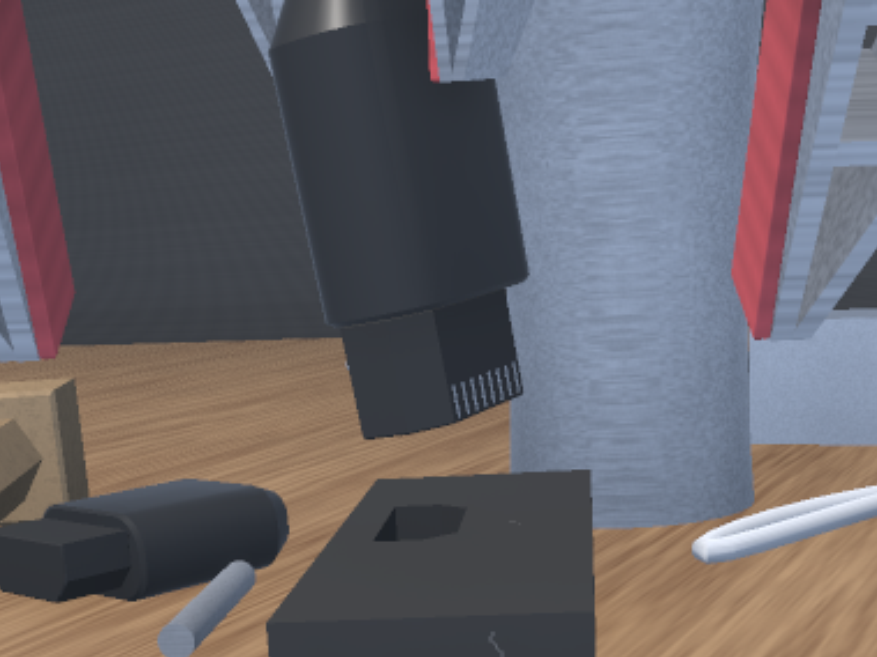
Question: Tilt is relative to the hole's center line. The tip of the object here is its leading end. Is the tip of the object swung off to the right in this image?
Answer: Yes.
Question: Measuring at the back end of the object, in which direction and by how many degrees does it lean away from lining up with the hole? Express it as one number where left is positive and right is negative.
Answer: +8°
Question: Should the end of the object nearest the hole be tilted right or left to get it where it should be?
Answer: left
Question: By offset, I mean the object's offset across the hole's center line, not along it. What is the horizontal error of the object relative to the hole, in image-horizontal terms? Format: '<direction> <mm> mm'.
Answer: right 4.5 mm
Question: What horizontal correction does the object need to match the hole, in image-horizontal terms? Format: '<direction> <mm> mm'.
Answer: left 4.5 mm
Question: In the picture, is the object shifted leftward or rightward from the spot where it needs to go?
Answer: It's shifted rightward.
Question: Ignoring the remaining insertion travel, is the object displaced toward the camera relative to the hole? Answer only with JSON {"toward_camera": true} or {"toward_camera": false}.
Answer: {"toward_camera": true}
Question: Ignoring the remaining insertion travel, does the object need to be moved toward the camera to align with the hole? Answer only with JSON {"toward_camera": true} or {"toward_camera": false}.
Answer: {"toward_camera": false}
